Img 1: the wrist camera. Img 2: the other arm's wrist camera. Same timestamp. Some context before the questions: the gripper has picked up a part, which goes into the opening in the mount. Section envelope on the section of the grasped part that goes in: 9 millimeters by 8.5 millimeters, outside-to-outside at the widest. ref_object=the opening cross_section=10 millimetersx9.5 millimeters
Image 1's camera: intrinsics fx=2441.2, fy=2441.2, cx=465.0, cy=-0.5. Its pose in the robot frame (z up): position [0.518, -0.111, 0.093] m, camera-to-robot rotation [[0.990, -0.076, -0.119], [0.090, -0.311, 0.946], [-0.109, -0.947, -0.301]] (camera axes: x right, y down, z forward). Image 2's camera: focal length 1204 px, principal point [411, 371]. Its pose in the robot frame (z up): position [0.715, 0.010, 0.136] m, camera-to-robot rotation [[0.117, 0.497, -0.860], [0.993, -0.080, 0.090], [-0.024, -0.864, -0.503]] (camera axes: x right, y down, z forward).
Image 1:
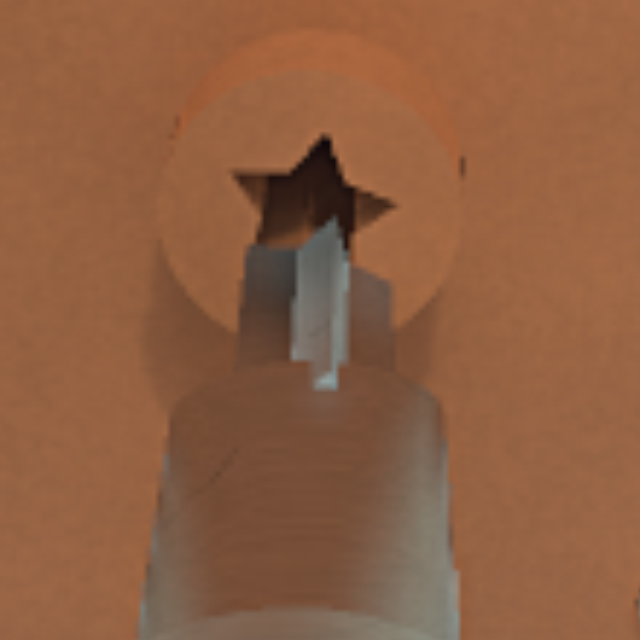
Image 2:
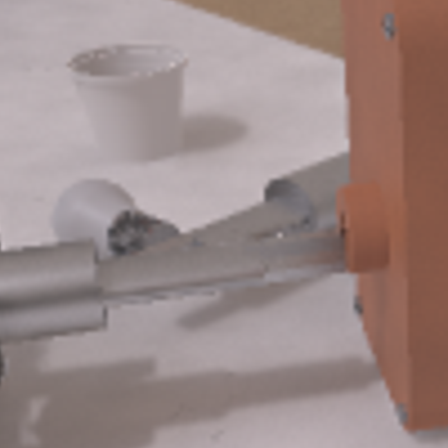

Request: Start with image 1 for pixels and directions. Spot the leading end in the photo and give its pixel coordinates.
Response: [313, 283]
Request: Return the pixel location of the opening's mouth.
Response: [310, 213]
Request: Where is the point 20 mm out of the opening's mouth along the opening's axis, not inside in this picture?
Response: [290, 364]
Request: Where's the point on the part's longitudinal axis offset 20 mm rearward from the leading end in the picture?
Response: [306, 447]
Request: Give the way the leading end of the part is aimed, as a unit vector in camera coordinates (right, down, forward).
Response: [-0.04, -0.31, 0.95]
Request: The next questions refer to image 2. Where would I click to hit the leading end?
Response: [343, 249]
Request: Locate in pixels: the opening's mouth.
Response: [344, 230]
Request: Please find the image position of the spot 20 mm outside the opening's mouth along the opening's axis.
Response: [244, 241]
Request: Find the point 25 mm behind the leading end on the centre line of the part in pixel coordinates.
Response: [221, 266]
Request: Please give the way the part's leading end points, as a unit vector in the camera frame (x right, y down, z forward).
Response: [0.97, -0.16, 0.19]
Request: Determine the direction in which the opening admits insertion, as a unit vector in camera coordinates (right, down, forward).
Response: [0.98, -0.13, 0.18]
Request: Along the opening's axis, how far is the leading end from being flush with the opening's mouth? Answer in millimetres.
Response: 0 mm
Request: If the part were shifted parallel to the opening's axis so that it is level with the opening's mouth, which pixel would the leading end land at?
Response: [344, 249]
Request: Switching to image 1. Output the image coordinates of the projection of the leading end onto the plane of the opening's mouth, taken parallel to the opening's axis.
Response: [313, 282]
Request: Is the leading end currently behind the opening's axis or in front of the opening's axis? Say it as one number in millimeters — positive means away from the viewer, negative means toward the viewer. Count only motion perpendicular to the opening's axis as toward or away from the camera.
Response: 4
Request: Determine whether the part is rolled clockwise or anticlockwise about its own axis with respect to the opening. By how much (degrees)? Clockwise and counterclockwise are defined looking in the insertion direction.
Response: 6° clockwise
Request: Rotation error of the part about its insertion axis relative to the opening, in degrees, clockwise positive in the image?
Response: +6
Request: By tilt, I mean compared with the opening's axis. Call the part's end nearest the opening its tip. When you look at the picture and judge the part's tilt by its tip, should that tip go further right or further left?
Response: The tip should go further right.
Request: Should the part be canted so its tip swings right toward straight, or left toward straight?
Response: Right
